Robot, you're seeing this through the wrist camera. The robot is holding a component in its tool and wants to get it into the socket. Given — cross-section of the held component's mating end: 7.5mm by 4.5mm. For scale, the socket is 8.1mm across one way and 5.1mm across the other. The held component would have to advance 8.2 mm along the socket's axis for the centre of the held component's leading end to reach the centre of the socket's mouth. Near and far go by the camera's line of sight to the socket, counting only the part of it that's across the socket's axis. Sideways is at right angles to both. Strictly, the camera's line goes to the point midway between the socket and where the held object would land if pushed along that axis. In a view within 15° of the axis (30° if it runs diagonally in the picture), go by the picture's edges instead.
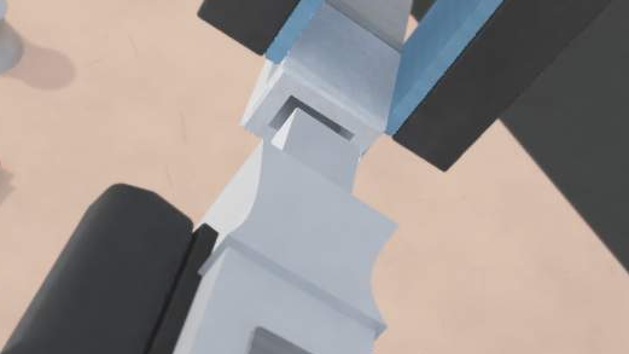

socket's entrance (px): (311,129)
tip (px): (317,142)
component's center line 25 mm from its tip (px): (271,305)
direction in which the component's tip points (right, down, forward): [0.00, -0.61, 0.79]
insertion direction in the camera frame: [0.05, -0.68, 0.73]
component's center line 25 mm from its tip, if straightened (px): (261,327)
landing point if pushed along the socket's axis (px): (330,97)
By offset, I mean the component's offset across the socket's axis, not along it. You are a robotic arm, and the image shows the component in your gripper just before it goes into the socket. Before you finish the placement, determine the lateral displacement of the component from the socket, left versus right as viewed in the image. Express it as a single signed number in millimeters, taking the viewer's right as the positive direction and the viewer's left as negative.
+0.9 mm
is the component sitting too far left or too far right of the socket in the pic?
too far right
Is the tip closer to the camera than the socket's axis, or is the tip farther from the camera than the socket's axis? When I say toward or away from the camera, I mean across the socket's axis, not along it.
closer
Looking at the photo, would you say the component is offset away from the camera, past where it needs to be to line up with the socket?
No
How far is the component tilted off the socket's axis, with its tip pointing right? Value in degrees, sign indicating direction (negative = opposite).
-1
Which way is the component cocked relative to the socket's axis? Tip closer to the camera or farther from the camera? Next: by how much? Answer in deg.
farther, 6 deg
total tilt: 6 deg
